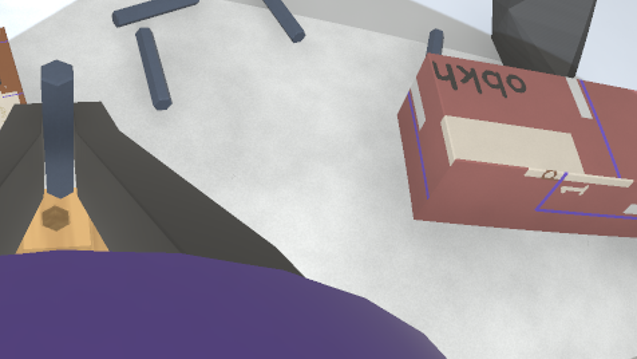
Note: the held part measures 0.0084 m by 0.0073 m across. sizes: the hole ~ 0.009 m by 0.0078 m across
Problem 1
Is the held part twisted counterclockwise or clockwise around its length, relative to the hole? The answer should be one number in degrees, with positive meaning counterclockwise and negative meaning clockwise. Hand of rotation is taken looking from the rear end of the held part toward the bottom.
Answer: -2

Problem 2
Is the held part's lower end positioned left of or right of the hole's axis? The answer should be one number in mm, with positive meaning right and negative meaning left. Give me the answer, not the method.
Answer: 1.6

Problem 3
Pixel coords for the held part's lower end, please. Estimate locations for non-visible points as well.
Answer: [60, 187]

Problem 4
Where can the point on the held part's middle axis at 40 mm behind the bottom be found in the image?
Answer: [57, 87]

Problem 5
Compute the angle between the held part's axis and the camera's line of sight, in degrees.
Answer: 35°

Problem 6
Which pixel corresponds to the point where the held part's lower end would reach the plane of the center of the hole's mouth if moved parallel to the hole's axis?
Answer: [61, 217]
